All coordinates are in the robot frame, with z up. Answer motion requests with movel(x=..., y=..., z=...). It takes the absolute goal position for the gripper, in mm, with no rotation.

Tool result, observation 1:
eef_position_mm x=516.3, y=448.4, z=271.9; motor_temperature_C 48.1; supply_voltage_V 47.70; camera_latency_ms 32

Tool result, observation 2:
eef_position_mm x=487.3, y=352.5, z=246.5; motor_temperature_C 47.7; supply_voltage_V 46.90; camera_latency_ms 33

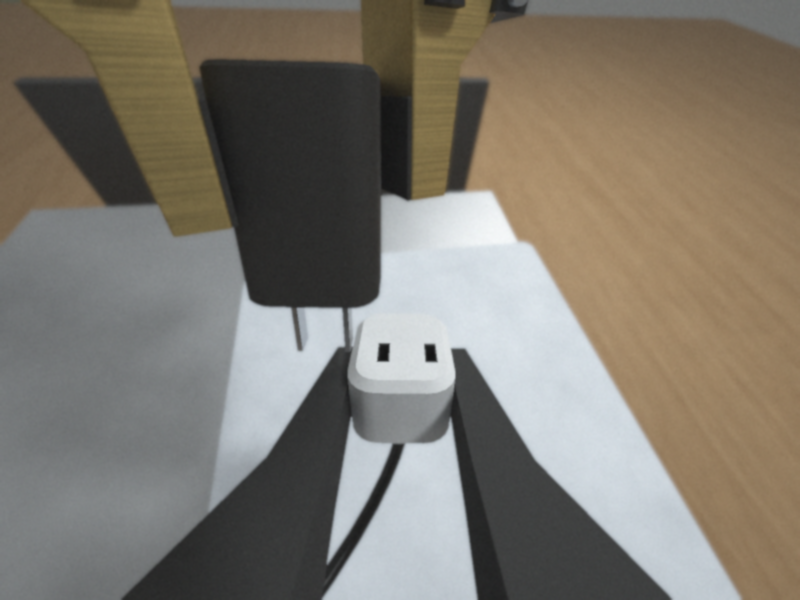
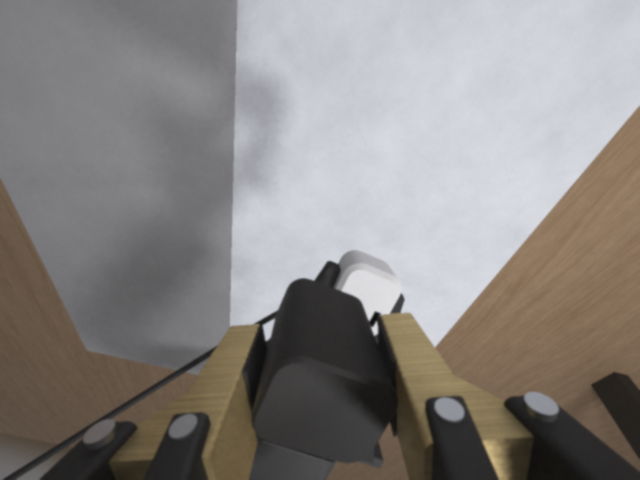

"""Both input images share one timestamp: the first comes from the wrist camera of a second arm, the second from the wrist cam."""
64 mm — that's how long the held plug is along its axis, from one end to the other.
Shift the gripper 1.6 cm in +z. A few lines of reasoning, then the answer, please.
Now at x=487.3, y=352.5, z=246.5
Move by x=0.0, y=0.0, z=16.0
x: 487.3 + 0.0 = 487.3
y: 352.5 + 0.0 = 352.5
z: 246.5 + 16.0 = 262.5
Answer: movel(x=487.3, y=352.5, z=262.5)
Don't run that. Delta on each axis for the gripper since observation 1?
x=-29.0, y=-95.9, z=-25.4
